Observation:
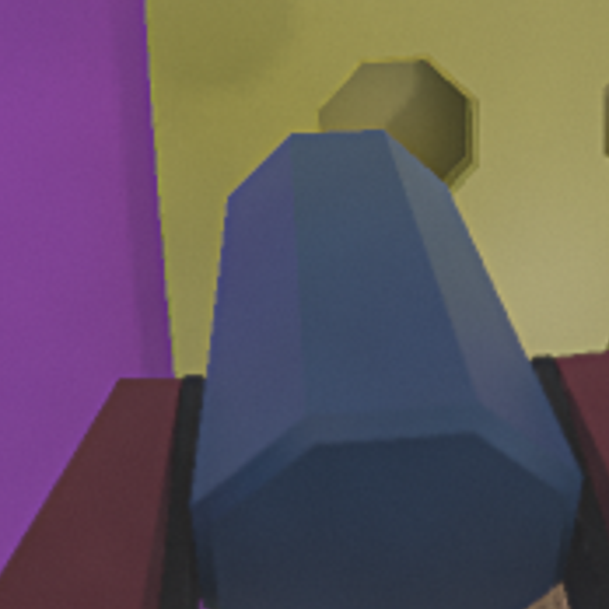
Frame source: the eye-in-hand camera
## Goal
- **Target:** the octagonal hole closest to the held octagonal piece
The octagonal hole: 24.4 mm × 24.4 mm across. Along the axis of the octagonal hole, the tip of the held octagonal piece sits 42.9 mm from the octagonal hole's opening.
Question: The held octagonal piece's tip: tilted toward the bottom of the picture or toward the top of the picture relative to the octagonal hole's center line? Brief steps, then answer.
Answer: Tip at [338, 228]
50 mm back along its center line: [387, 547]
If it were straight, that would be at [379, 470]
The difference has a component of 81.3 px toward the bottom of the picture
At about 12.54 px/mm, that's 81.3 / 12.54 = 6.5 mm
Its tail end leans asin(6.5 / 50) = 7° that way, so its tip points toward the top of the picture
Answer: up
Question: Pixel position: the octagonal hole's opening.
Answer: [397, 139]
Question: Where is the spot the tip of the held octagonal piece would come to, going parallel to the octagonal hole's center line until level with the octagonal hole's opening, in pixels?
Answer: [323, 146]
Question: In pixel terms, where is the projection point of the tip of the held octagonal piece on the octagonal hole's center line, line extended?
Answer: [442, 217]
